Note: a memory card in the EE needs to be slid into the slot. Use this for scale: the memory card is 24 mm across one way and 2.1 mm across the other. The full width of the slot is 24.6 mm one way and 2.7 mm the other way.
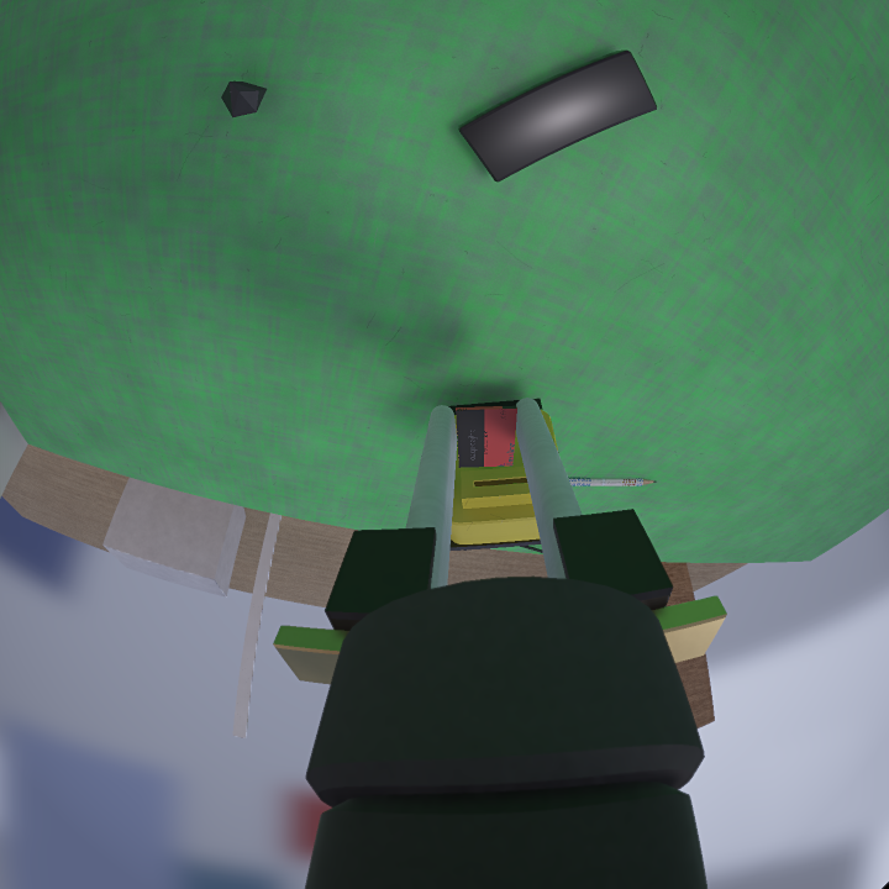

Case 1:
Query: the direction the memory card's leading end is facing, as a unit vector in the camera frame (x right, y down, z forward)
[0.07, 0.74, 0.67]
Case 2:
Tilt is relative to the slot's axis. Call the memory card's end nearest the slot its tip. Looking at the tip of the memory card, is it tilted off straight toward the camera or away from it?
Toward
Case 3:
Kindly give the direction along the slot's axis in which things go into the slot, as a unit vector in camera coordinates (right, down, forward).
[0.14, 0.62, 0.77]
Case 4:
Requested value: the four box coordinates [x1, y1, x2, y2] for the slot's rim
[474, 477, 527, 486]
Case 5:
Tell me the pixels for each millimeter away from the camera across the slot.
1.8
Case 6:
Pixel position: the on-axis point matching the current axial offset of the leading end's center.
(500, 470)
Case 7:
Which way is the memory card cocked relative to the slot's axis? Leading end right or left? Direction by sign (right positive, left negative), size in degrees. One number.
-4
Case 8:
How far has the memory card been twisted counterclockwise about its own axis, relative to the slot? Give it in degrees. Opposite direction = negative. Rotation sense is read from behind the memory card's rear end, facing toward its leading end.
0
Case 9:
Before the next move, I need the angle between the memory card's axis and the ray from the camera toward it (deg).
44°
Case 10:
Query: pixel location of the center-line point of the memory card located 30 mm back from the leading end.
(486, 412)
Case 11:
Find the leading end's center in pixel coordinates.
(485, 465)
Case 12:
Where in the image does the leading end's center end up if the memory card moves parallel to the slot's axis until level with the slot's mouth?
(486, 476)
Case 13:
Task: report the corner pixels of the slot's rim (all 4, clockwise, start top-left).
(474, 481), (527, 477), (527, 481), (474, 486)
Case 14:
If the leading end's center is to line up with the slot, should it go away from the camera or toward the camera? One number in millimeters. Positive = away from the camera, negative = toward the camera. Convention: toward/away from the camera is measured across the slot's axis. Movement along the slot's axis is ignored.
-3.1
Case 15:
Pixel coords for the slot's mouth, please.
(500, 481)
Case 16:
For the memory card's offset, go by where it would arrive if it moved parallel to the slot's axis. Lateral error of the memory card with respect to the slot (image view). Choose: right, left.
Left
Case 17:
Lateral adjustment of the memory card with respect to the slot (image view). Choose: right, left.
Right
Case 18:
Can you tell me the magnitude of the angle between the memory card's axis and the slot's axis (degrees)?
10°
